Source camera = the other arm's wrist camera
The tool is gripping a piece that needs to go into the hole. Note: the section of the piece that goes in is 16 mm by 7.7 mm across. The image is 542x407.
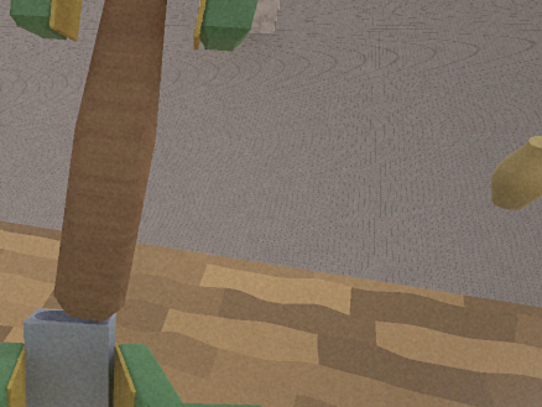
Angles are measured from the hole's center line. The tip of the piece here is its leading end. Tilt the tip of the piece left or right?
Right
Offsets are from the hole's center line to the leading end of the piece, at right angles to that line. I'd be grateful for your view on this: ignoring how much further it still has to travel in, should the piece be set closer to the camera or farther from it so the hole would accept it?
farther
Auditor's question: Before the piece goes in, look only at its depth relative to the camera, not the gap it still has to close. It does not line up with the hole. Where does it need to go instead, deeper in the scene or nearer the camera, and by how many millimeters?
Deeper in the scene, 4.6 mm
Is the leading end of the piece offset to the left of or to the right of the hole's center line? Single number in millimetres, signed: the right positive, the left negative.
3.7
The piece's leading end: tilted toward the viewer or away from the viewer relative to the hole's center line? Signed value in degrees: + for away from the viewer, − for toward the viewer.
6
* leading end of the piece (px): (86, 315)
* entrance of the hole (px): (70, 316)
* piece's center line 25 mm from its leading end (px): (103, 205)
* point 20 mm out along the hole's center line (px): (69, 231)
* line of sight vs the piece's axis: 68°
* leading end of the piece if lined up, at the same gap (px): (70, 310)
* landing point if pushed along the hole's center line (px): (86, 321)
